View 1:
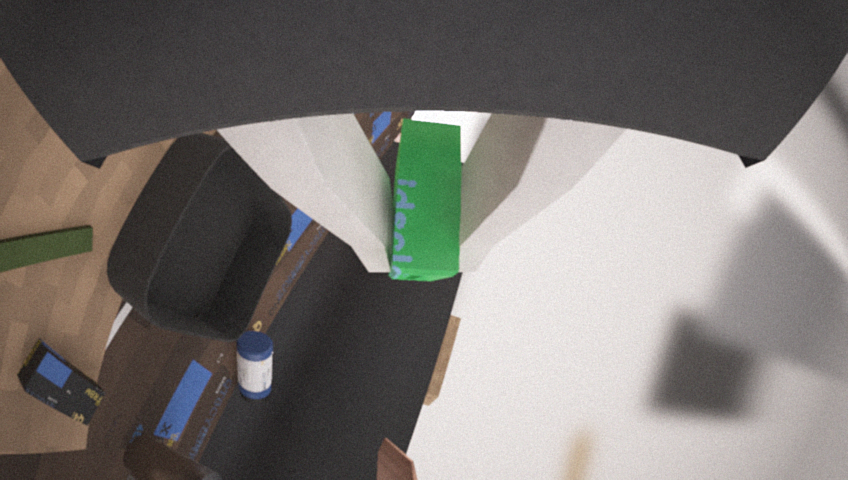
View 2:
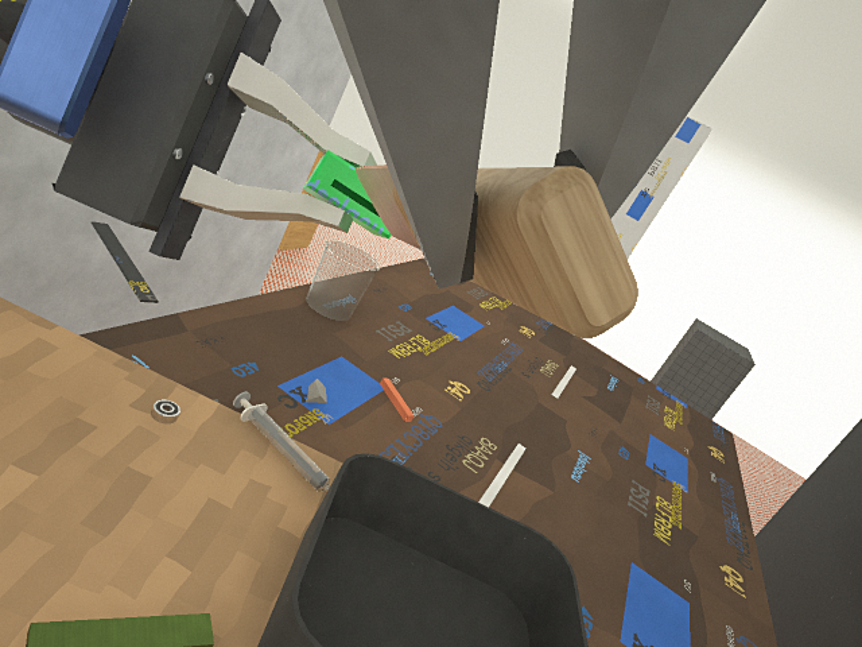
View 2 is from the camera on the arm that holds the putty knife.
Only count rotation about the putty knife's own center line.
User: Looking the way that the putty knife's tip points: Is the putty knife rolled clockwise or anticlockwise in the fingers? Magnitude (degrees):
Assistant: 16 degrees anticlockwise
